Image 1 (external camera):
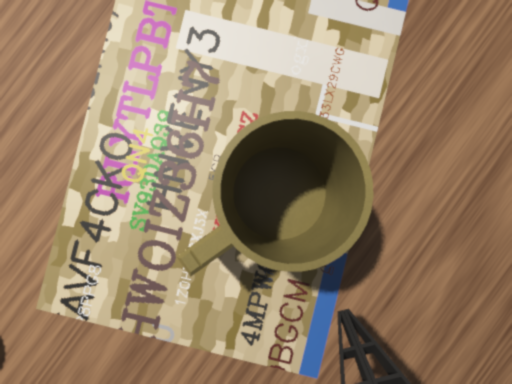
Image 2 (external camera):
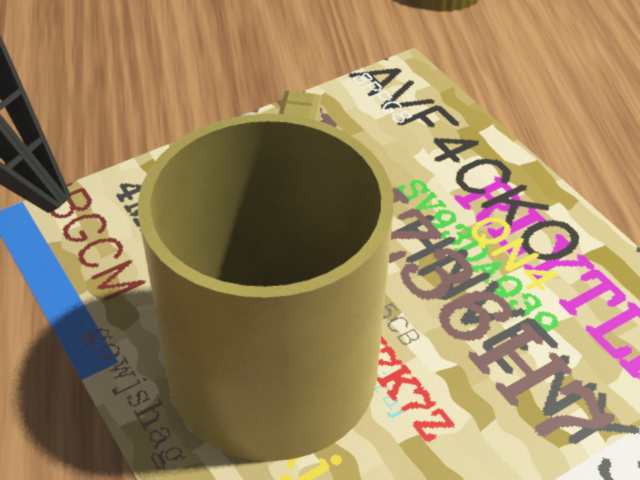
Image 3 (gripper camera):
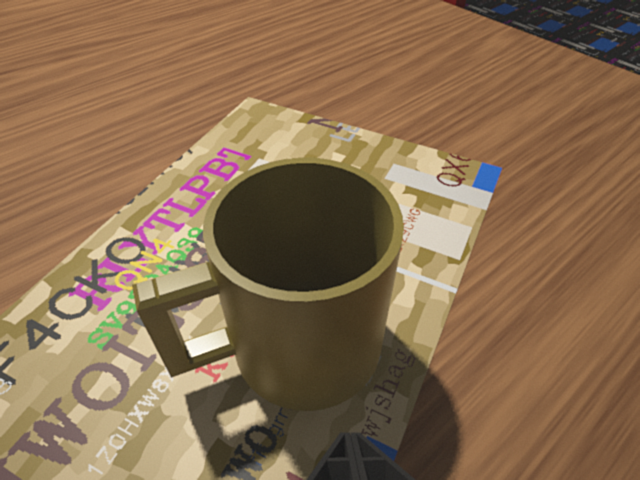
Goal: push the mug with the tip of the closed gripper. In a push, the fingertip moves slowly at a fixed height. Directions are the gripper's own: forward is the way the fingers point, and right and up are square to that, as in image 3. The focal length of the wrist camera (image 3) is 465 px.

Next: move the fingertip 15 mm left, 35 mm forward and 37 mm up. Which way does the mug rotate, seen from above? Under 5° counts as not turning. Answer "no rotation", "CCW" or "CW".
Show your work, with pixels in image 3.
The push goes from (350, 445) to (301, 304).
In image 3, it goes mostly up.
The center of mass is at (292, 301). Projected to the push's height, it's at (290, 272).
The push's line passes through the center of mass.
Pushing up, through the center of mass, slides it with almost no turn.
Answer: no rotation
